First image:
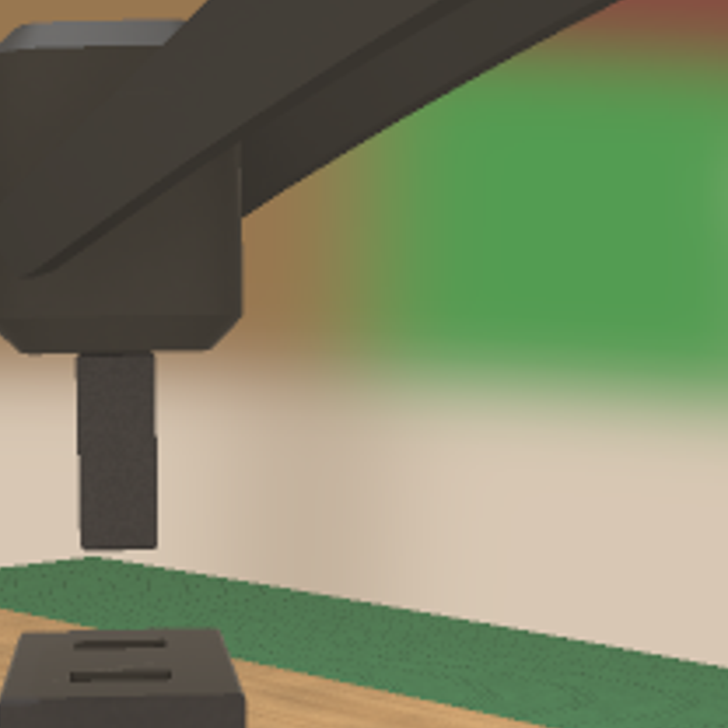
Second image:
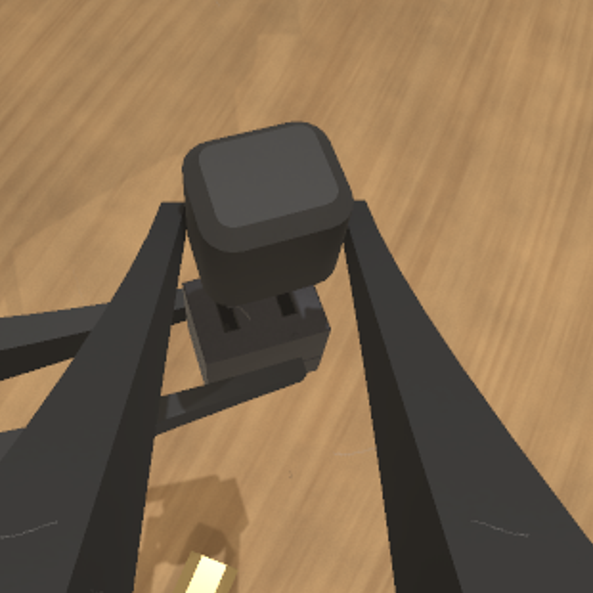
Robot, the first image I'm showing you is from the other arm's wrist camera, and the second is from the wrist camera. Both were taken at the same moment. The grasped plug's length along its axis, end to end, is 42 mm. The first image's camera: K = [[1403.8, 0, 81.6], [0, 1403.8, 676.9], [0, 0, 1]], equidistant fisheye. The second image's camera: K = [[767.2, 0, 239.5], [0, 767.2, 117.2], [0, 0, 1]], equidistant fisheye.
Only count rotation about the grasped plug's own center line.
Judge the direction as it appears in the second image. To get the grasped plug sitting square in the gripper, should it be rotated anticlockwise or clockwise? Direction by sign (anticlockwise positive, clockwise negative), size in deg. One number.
-17
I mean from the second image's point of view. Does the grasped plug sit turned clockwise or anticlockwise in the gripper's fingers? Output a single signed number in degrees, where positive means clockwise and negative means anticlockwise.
-17
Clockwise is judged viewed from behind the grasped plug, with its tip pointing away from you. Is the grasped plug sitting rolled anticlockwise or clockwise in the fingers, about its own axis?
anticlockwise
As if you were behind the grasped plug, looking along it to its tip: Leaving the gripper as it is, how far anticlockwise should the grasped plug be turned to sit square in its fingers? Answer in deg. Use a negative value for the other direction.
-17
